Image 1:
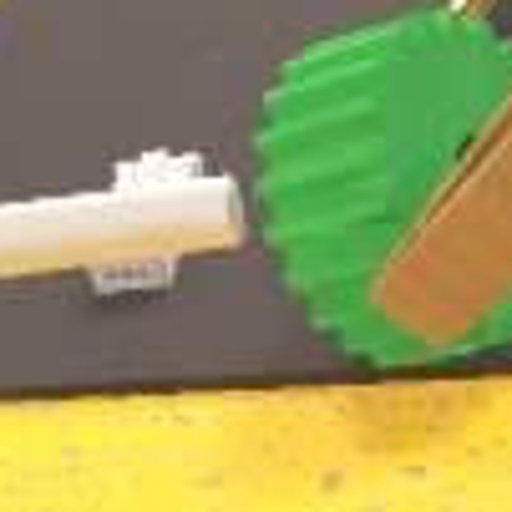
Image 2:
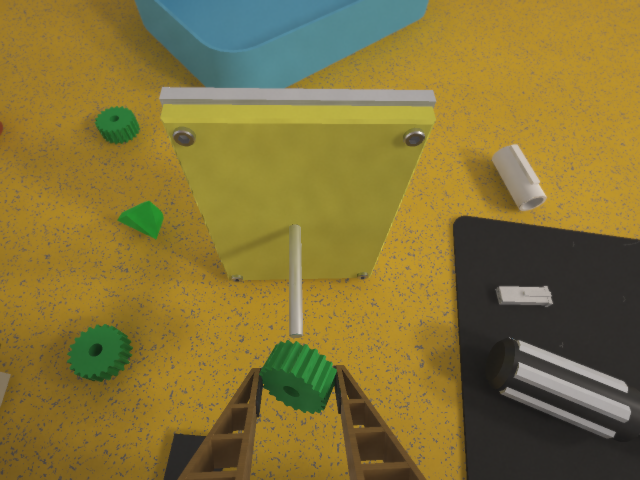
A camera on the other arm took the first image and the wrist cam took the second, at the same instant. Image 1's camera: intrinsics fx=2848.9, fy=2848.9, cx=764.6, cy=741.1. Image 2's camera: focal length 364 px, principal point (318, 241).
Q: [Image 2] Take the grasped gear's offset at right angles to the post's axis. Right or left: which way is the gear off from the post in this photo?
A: It's off to the right.
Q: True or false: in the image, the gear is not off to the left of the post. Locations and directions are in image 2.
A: True
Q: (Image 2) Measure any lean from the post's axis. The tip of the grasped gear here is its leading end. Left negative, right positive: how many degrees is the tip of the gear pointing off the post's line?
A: 26°
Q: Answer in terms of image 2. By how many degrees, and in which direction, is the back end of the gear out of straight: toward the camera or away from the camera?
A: 20°, toward the camera
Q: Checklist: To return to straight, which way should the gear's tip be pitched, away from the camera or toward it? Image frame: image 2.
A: The tip should be pitched 20° toward the camera.
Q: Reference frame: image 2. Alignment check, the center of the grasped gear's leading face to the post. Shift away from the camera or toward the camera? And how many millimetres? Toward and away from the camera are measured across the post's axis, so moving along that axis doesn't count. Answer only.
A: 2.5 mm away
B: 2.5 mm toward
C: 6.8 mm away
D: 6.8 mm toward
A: B
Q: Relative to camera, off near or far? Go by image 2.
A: Far
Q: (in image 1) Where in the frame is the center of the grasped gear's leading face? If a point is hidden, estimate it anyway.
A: (367, 206)
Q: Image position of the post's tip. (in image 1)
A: (238, 209)
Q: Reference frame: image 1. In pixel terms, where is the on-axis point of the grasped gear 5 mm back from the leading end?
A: (417, 192)
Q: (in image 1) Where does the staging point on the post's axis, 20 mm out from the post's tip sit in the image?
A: (500, 174)
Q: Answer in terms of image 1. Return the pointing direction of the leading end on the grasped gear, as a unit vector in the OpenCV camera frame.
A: [-0.84, 0.11, 0.54]
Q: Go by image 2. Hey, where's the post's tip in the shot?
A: (296, 336)
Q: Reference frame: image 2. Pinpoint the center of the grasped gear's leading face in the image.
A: (305, 363)
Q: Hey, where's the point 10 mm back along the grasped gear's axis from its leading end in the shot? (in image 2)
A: (292, 388)
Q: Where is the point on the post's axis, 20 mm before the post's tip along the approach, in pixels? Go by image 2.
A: (296, 395)
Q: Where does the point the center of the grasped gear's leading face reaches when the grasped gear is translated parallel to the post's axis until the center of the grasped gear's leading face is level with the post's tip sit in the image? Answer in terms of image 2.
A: (304, 338)
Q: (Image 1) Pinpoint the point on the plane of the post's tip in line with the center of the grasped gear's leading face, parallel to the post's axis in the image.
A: (248, 222)
